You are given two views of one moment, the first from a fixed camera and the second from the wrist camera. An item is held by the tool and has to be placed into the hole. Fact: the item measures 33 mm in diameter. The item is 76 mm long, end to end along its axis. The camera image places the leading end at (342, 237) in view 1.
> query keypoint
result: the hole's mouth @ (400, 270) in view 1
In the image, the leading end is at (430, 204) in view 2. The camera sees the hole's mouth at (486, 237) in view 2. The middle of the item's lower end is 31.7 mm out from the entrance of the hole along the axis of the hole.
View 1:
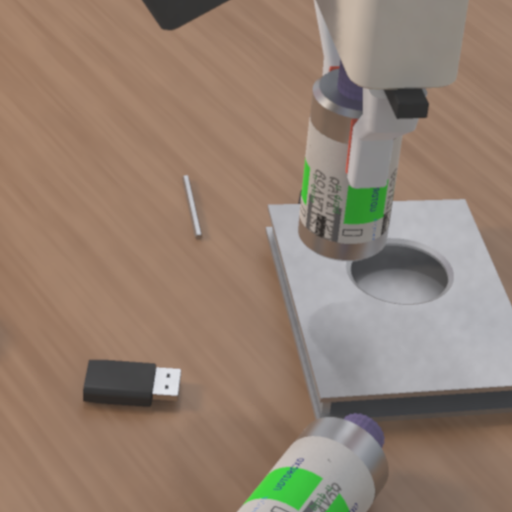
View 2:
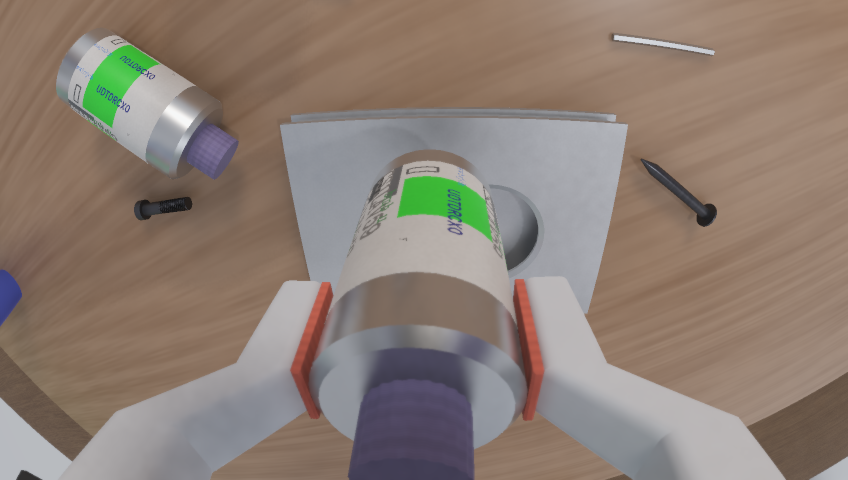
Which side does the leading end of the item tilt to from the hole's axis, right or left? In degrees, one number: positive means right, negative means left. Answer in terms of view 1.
0
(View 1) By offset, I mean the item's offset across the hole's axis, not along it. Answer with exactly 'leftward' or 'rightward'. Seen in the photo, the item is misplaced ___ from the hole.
leftward
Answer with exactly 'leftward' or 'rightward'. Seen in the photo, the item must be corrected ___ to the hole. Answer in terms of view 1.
rightward
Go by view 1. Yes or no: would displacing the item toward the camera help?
No
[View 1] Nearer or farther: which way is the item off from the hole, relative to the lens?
Nearer
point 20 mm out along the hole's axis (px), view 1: (406, 229)
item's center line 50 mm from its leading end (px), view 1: (356, 123)
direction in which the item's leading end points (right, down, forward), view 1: [-0.15, 0.80, 0.59]
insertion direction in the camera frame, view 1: [-0.15, 0.80, 0.59]
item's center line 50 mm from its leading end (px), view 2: (421, 344)
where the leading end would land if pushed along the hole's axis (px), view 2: (433, 160)
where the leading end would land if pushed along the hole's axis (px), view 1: (333, 304)
